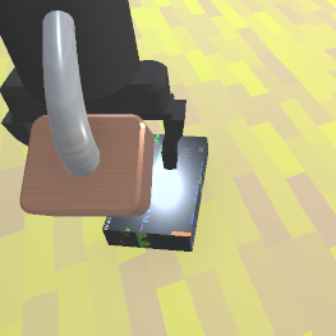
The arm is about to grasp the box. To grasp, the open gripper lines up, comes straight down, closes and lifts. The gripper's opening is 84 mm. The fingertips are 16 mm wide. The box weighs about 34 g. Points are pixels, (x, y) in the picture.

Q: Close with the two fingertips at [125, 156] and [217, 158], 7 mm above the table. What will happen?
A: It's held firmly, and lifts cleanly.
